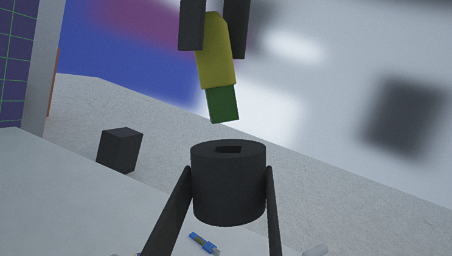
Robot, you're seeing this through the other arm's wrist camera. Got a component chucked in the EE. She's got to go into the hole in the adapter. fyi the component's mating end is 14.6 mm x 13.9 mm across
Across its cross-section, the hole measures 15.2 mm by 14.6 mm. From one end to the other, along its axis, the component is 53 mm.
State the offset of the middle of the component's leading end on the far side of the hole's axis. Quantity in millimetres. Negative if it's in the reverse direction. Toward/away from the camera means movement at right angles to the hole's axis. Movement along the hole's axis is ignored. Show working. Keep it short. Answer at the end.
Leading end at [224, 120], hole at [227, 149]
Gap along the axis ≈ 15.6 mm
Pushed straight in, it lands at [224, 149]
Its miss has a component of 0.4 px to the far side
Scale that way ≈ 0.47 px/mm
Offset = 0.4 / 0.47 = 0.9 mm
Answer: 0.9

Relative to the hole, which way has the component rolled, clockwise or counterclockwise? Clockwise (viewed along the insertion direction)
Counterclockwise

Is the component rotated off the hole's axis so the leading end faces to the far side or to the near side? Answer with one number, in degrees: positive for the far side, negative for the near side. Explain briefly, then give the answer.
If it were straight, the component would be seen about 82° from end-on
It's seen about 83° from end-on
Its tail end leans 83 - 82 = 1° to the far side, so its leading end points to the near side
Answer: -1

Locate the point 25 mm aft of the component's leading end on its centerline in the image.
[216, 73]

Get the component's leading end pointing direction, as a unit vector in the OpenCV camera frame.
[0.15, 0.98, 0.16]

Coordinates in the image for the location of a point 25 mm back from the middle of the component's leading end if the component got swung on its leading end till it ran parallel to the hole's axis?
[223, 73]
